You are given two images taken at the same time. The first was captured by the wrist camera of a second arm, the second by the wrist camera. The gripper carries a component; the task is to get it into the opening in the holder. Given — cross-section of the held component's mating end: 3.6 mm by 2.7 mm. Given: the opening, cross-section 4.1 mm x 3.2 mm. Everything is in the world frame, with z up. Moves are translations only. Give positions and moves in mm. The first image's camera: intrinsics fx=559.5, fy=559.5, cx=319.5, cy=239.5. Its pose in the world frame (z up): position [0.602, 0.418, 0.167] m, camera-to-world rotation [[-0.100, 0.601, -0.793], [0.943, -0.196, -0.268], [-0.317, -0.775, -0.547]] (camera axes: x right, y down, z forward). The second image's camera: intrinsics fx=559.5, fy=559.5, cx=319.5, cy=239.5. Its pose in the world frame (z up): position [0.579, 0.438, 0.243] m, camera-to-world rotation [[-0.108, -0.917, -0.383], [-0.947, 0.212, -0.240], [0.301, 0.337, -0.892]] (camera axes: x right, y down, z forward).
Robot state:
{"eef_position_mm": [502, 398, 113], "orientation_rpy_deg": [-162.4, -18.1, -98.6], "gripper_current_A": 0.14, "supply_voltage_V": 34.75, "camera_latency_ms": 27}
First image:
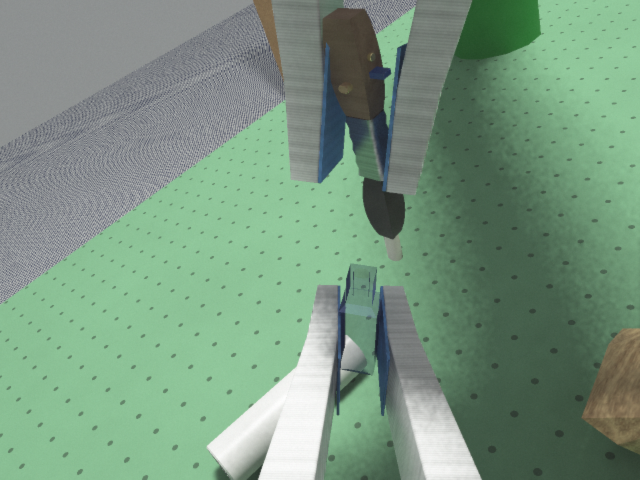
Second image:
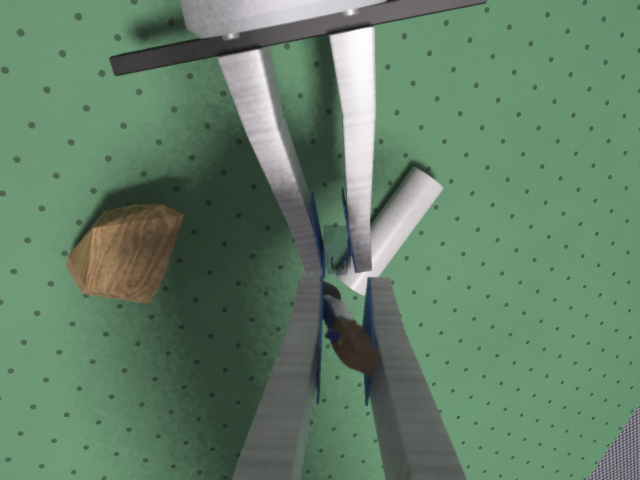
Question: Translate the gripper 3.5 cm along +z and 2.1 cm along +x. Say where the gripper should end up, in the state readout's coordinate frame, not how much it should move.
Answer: [523, 398, 148]
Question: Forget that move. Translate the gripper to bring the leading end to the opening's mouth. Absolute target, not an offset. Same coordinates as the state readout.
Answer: [502, 389, 110]
